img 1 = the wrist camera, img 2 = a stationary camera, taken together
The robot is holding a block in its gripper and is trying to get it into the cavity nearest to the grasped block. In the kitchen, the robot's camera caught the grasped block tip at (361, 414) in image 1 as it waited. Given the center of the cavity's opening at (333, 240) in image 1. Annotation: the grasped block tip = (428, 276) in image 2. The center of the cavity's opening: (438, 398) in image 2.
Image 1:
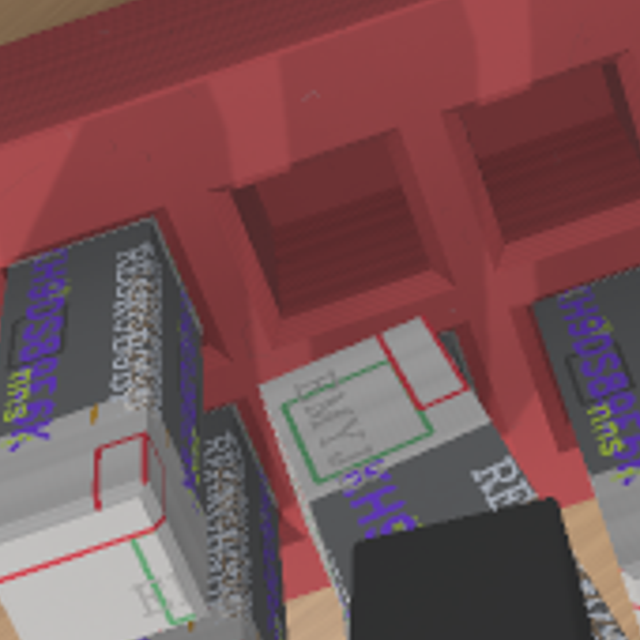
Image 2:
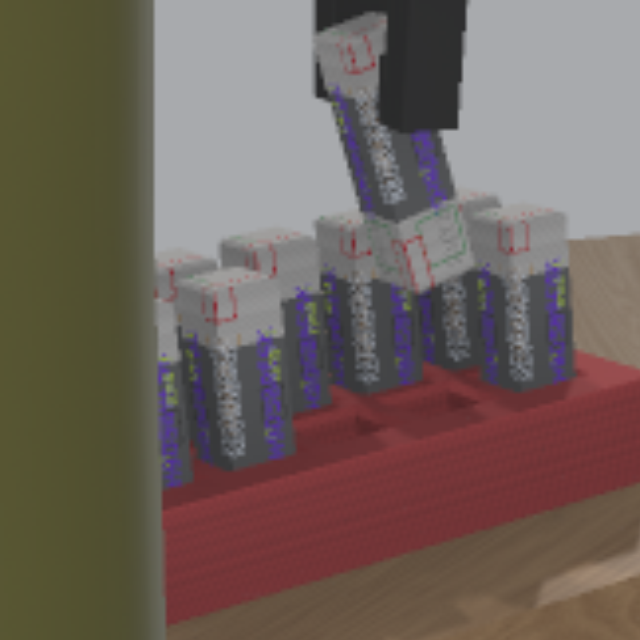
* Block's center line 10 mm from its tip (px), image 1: (397, 484)
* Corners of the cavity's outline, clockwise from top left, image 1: (229, 200), (386, 147), (434, 279), (283, 330)
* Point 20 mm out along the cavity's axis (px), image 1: (353, 361)
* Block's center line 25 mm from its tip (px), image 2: (399, 168)
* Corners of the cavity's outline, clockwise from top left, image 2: (385, 399), (447, 383), (490, 397), (428, 414)
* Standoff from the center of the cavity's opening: 28 mm
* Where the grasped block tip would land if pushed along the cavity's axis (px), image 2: (438, 398)
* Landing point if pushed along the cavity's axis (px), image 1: (333, 240)
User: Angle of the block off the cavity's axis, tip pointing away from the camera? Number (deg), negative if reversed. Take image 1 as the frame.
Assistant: 2
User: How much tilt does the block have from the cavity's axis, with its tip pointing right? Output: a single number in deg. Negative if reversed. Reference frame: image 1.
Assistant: -11
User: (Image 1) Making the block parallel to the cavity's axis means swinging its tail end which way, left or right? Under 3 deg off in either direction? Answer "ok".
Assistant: Left
